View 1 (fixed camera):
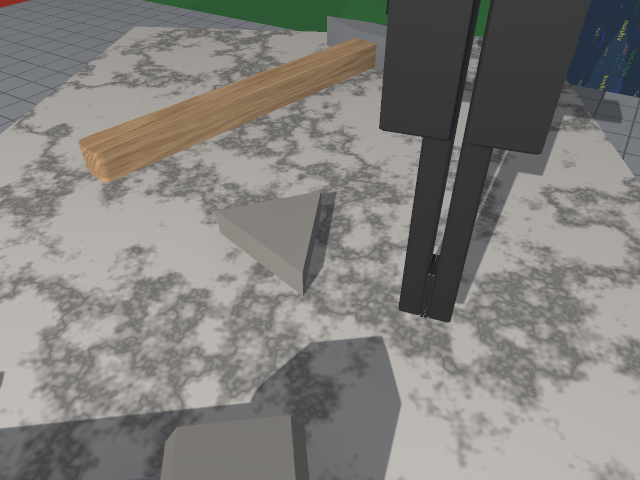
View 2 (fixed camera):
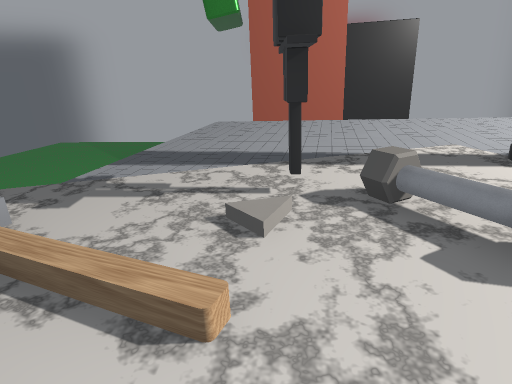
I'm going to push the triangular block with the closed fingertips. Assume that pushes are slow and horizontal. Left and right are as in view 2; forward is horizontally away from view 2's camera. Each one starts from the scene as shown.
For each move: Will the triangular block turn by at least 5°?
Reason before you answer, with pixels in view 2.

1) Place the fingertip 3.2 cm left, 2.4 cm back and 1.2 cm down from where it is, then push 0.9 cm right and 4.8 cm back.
Center of mass: (260, 213)
Path: (265, 192) to (277, 211)
Looking along the push, its line passes 1.4 cm left of the center of mass.
Pushing on the left turns it clockwise.
Answer: Yes

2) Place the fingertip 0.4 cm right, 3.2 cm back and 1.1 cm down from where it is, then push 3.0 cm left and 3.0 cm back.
Center of mass: (260, 213)
Path: (302, 192) to (272, 205)
Looking along the push, its line passes 0.1 cm right of the center of mass.
The fingertip meets that side 58° from head-on, so it slides along it, and the force ends up left of the center of mass.
That turns it clockwise.
Answer: Yes

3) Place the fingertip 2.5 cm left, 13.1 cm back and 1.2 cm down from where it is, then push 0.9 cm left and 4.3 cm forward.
Center of mass: (260, 213)
Path: (279, 244) to (264, 218)
Looking along the push, its line passes 0.1 cm left of the center of mass.
The fingertip meets that side 52° from head-on, so it slides along it, and the force ends up left of the center of mass.
That turns it clockwise.
Answer: Yes
